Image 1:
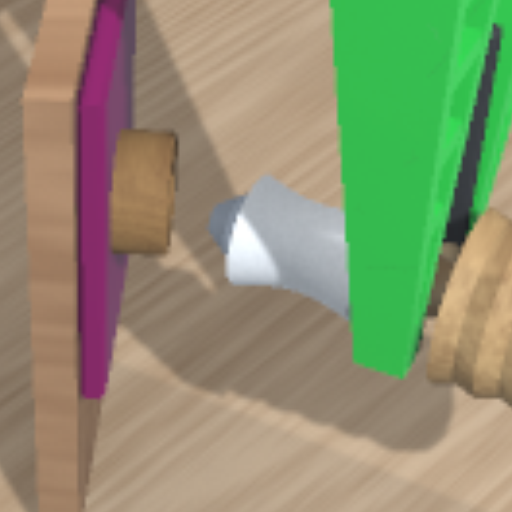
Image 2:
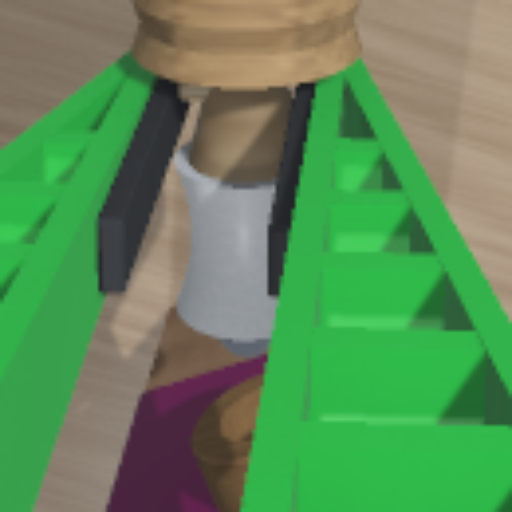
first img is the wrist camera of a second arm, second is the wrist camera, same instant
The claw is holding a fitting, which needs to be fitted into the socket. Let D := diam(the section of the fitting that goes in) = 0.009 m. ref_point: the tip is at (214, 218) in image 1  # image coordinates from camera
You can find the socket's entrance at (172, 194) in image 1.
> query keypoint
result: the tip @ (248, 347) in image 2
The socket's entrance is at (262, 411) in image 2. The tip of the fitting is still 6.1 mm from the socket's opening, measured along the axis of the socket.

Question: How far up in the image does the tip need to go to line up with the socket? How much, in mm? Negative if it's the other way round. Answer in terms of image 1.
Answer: 2.9
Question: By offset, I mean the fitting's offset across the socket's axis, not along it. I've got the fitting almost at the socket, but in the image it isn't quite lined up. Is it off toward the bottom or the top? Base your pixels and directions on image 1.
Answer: bottom
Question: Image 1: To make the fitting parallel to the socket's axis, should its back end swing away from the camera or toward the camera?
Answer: away
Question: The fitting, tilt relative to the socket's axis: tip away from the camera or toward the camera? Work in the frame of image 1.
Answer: away
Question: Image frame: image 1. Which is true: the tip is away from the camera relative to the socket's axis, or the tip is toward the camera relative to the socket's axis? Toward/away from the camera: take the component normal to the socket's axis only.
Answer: away
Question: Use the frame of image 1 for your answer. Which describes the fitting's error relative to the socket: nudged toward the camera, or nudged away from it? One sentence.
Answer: It's nudged away from the camera.
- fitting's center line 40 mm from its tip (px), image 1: (492, 305)
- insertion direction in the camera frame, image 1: [-0.98, -0.09, 0.17]
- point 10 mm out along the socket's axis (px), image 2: (230, 334)
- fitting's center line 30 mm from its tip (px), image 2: (247, 97)
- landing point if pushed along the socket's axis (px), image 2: (267, 392)
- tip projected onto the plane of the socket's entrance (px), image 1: (171, 215)
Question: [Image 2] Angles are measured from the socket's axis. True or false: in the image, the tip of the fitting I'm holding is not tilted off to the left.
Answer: False
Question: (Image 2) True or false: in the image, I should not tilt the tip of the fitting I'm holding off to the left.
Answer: True
